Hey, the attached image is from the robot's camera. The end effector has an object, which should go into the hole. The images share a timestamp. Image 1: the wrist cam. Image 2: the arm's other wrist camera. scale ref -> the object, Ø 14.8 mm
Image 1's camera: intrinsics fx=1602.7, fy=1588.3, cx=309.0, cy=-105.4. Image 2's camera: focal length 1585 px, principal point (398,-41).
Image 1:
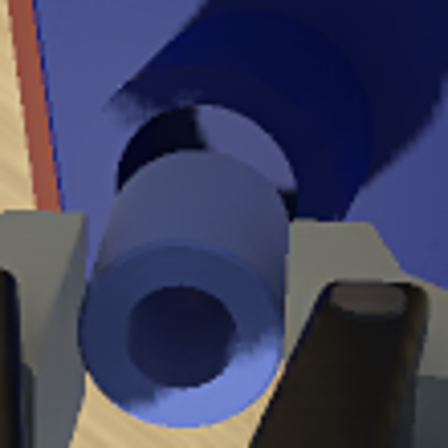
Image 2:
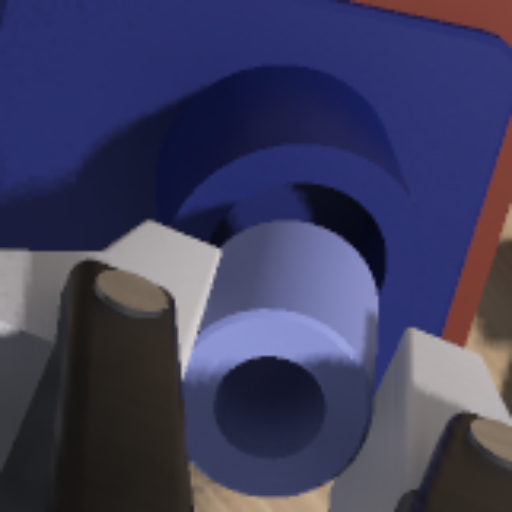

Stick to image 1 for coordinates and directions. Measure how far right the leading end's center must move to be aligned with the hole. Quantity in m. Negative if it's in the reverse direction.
-0.0017
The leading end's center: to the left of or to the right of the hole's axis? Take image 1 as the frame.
Right
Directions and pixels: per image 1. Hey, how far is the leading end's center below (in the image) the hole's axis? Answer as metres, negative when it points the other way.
0.0004
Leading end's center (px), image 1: (199,235)
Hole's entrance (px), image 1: (205,194)
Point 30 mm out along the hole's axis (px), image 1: (86,355)
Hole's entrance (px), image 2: (295,267)
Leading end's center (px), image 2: (288,305)
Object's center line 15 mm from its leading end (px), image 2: (272,394)
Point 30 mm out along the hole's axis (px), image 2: (340,478)
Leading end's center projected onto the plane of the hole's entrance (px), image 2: (278,258)
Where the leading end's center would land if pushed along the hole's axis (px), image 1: (224,199)
